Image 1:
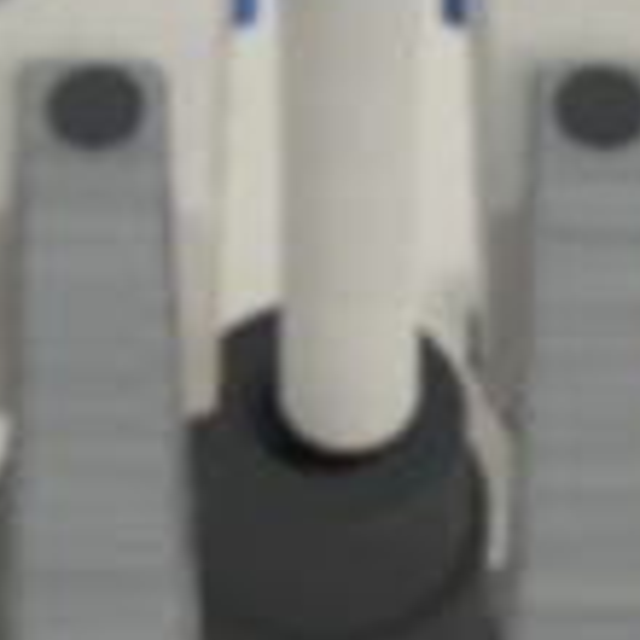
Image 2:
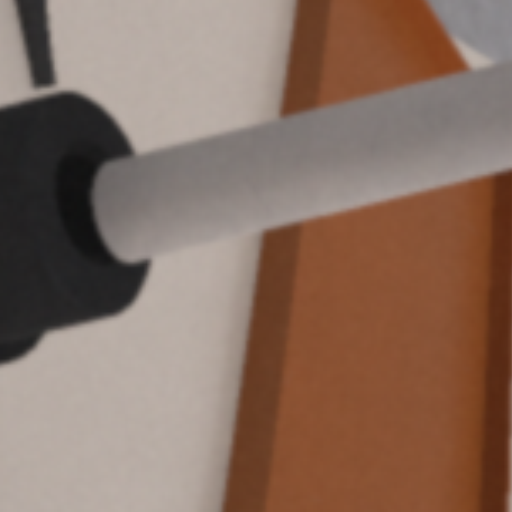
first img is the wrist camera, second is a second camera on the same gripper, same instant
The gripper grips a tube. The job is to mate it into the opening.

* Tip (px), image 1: (349,392)
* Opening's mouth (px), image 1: (323,409)
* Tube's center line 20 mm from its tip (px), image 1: (349,211)
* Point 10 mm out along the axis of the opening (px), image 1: (322,321)
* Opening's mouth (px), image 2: (93,202)
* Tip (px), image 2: (122,211)
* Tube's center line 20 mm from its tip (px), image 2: (313,163)
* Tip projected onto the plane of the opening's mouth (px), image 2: (103,216)
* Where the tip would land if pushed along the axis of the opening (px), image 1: (349,409)

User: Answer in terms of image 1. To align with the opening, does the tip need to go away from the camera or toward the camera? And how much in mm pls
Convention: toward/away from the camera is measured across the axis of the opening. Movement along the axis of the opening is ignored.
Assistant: 0.1 mm away

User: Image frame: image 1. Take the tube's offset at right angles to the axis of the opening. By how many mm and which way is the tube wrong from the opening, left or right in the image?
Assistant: 2.0 mm right

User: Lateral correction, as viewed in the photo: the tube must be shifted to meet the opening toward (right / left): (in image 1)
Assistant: Left
